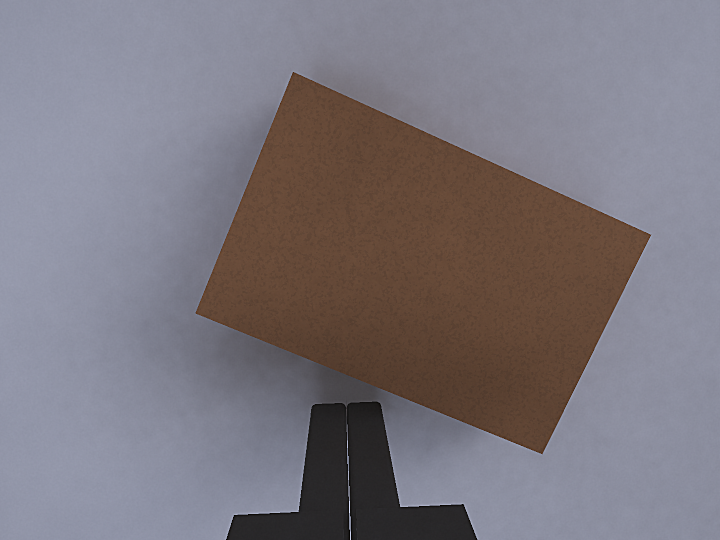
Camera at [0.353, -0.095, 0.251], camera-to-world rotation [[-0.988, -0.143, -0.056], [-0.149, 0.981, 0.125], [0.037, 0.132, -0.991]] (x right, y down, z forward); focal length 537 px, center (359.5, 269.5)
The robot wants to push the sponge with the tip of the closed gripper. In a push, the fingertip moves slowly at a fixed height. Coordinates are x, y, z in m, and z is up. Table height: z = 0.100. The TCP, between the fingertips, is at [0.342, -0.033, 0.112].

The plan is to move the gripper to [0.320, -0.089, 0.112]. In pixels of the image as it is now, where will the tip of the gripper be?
[462, 238]

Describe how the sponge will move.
It slides, and turns counterclockwise by about 30° (seen from above).
